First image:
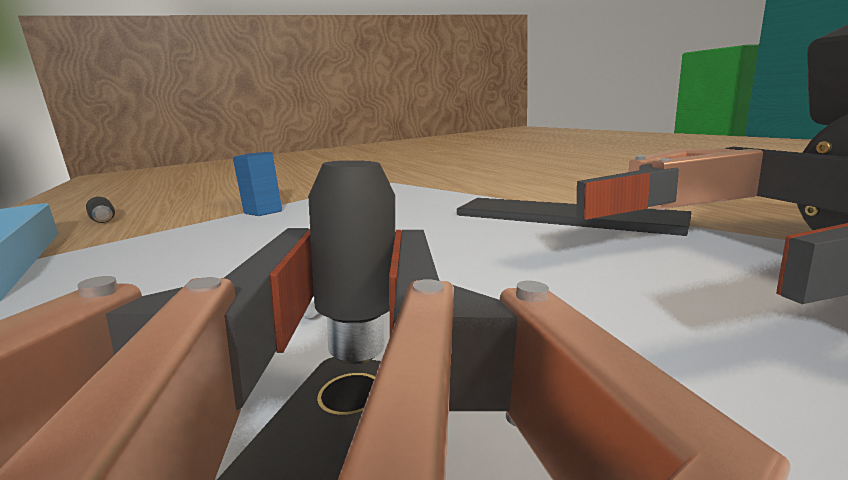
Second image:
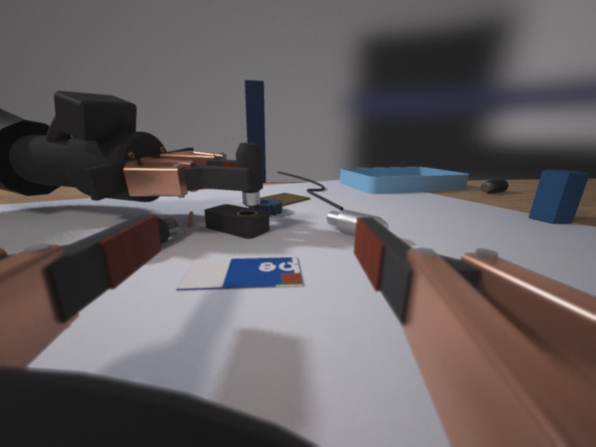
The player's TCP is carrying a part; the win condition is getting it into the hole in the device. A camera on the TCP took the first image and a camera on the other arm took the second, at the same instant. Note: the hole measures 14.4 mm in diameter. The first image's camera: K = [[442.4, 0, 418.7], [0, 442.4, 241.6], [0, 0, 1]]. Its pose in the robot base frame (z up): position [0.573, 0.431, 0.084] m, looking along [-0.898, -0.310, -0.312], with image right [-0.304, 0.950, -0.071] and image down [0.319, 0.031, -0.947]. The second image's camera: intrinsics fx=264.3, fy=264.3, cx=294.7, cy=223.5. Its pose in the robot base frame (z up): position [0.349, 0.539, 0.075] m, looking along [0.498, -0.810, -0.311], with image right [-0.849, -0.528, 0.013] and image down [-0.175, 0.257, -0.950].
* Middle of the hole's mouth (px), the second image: (247,213)
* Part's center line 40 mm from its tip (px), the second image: (248,153)
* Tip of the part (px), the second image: (251,204)
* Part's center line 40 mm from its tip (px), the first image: (352,196)

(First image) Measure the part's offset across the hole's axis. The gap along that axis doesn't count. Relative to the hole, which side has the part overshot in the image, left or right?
Right
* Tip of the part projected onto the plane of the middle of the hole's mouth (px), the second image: (251,214)

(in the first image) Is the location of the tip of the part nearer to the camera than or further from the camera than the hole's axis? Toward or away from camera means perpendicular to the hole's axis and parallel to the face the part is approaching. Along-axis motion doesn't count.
Further

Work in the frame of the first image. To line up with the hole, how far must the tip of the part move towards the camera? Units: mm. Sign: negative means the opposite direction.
4
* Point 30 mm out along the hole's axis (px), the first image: (334,280)
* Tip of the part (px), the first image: (356,353)
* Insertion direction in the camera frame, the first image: [0.07, 0.95, 0.31]
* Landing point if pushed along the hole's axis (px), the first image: (360,380)
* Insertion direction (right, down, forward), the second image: [-0.01, 0.95, 0.31]

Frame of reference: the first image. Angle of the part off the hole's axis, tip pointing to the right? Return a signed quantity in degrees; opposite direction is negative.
-5
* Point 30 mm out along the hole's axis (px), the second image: (245,176)

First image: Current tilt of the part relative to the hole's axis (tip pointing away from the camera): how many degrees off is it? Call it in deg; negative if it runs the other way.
0
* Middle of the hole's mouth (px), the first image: (350,392)

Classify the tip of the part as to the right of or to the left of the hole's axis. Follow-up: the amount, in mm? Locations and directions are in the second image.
Right, 4 mm
